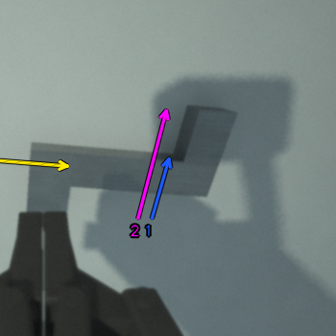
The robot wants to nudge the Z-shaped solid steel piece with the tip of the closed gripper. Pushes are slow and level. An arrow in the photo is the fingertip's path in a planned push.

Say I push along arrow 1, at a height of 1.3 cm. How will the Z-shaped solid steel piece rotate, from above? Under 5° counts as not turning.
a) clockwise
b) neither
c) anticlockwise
c
